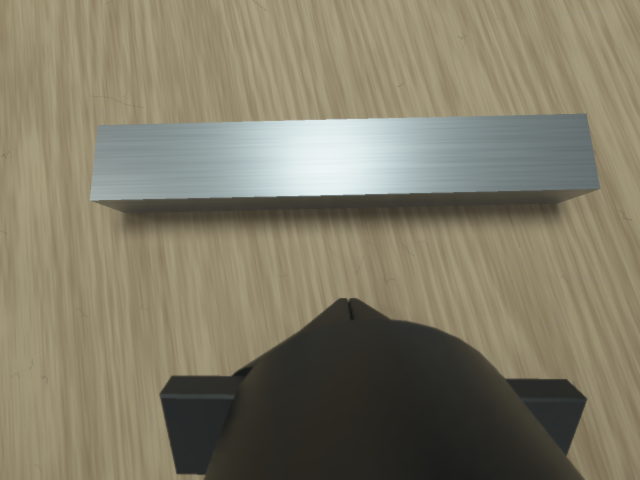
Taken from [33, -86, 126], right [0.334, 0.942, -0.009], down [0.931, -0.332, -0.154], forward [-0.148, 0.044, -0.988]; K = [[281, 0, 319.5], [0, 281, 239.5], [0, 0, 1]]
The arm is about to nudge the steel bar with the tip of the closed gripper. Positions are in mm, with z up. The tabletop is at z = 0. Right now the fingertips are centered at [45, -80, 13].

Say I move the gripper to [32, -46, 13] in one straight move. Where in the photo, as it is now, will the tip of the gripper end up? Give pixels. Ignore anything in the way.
[415, 247]

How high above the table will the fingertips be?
13 mm

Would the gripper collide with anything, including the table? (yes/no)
no
